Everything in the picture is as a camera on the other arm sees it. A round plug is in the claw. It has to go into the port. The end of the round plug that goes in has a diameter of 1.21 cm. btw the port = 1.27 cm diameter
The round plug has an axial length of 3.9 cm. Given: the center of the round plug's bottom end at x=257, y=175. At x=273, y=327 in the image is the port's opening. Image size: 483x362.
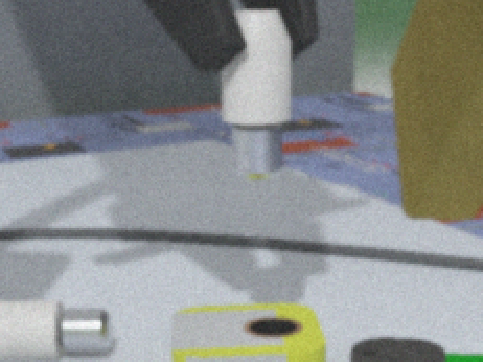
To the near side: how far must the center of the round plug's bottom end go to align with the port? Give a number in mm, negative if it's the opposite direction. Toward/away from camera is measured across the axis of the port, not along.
2.3

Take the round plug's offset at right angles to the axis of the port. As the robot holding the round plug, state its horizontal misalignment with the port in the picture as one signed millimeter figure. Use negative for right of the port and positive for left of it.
+3.3 mm

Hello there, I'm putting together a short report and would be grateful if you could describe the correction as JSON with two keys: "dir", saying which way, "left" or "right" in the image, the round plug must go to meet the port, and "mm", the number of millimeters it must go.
{"dir": "right", "mm": 3.3}
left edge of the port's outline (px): x=248, y=327
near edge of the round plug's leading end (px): x=257, y=179
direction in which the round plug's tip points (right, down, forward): [0.03, 0.94, 0.33]
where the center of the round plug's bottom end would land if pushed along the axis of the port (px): x=260, y=324
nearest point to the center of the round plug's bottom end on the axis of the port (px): x=271, y=177
